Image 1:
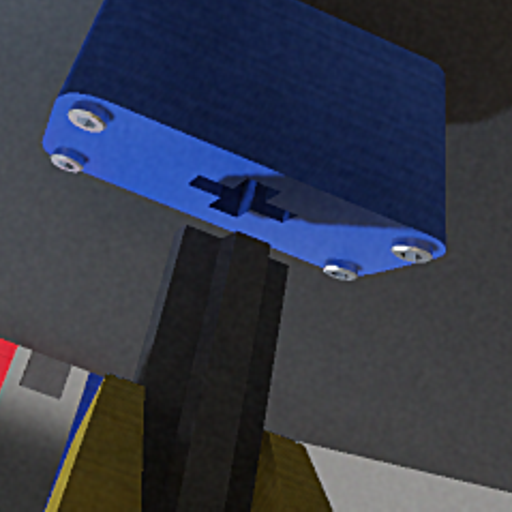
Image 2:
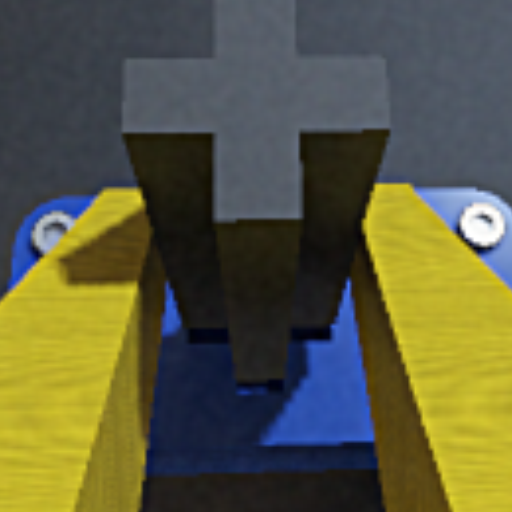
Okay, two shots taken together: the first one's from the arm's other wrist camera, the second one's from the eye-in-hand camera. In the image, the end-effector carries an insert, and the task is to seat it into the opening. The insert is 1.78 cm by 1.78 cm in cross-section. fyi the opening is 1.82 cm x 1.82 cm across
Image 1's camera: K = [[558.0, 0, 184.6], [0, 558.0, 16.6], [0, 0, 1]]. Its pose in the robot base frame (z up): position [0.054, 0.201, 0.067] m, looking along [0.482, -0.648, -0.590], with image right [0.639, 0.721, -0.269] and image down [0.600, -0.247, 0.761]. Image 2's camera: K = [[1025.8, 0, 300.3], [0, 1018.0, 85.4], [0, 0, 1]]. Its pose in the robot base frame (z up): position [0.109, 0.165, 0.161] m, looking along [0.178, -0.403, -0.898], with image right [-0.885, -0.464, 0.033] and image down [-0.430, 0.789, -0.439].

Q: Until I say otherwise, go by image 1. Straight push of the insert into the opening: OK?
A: Yes. It's lined up and straight, so guide it straight in.

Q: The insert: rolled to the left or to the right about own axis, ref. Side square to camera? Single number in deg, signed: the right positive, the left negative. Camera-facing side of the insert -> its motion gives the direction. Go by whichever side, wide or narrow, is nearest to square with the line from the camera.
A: +19

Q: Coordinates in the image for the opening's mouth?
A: (241, 199)

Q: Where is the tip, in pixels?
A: (231, 248)

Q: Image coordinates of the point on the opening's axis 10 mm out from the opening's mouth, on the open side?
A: (228, 260)

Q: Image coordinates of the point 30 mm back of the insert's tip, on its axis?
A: (179, 483)

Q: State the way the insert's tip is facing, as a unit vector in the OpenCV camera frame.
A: [0.27, -0.76, 0.59]

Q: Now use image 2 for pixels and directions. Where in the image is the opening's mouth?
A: (259, 319)

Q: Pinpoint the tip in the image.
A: (258, 303)

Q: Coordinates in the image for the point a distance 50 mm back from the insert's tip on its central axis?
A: (257, 140)

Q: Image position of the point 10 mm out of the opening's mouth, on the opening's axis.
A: (258, 299)

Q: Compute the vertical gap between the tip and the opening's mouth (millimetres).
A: 8.1 mm

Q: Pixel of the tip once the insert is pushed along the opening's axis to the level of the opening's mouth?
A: (259, 319)

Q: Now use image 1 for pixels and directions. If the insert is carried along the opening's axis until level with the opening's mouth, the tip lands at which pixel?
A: (241, 199)
